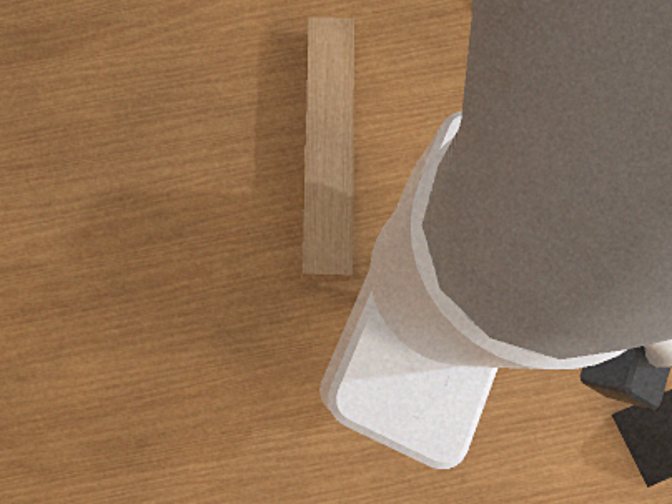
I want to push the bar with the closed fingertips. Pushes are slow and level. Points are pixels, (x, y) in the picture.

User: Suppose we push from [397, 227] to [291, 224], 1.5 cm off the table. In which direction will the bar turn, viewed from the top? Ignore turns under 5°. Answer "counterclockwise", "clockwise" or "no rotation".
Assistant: clockwise

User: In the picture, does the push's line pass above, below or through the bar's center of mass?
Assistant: Below it

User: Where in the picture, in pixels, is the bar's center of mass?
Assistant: [328, 146]

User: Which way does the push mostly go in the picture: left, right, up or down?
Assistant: left
